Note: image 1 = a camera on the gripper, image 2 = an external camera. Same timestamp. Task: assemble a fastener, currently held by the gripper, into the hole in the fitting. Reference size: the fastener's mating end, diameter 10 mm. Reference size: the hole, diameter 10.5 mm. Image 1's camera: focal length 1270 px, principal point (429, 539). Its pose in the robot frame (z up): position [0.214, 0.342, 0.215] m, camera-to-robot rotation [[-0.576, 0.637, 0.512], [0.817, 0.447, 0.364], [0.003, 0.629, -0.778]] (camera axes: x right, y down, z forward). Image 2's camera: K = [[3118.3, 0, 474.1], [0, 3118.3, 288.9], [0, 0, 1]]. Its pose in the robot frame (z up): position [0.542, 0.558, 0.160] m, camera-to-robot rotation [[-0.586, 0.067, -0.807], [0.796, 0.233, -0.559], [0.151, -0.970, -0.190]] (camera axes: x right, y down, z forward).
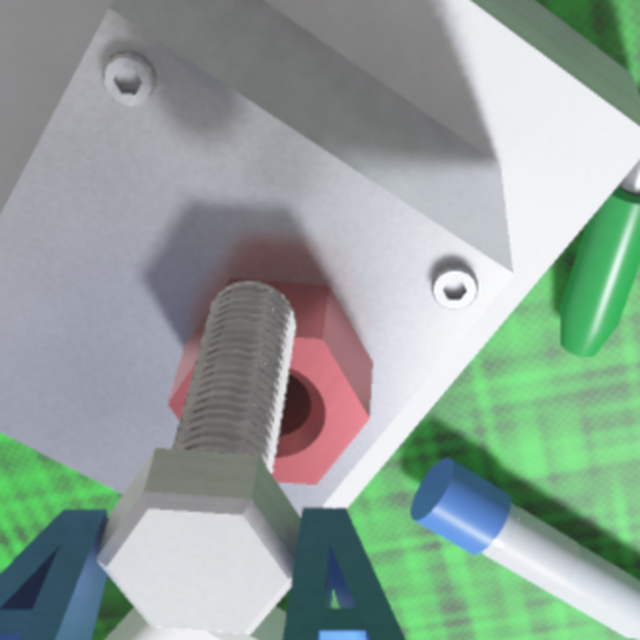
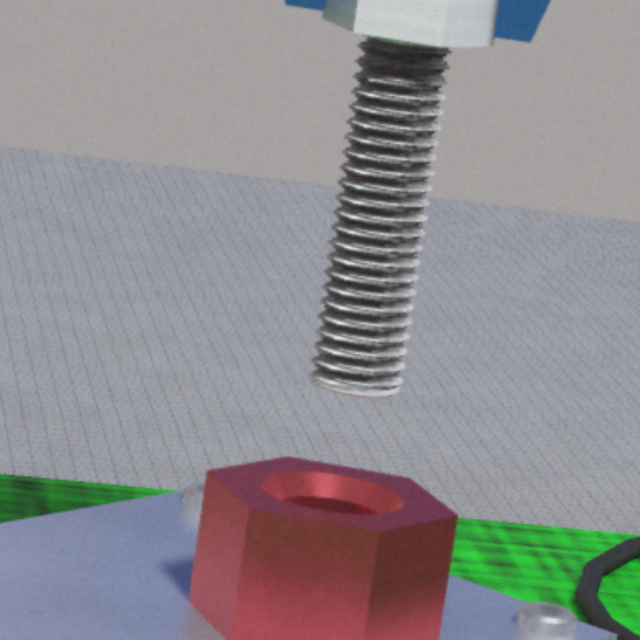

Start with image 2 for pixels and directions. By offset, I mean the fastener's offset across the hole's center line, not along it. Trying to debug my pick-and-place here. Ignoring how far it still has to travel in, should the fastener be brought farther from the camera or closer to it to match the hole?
Closer
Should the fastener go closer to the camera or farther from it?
Closer
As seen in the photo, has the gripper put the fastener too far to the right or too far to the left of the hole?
It has put it too far to the right.
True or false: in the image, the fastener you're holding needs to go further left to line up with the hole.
True
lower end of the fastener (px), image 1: (252, 318)
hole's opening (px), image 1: (269, 411)
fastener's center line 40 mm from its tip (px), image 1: (206, 535)
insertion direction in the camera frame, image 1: [0.00, -0.63, 0.78]
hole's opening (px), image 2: (332, 492)
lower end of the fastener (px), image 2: (354, 386)
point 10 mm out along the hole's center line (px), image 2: (346, 396)
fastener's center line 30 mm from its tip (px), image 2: (396, 106)
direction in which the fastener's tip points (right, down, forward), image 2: [-0.15, 0.97, 0.19]
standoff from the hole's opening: 7.1 mm
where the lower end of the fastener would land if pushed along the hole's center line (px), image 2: (344, 451)
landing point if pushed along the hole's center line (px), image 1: (259, 288)
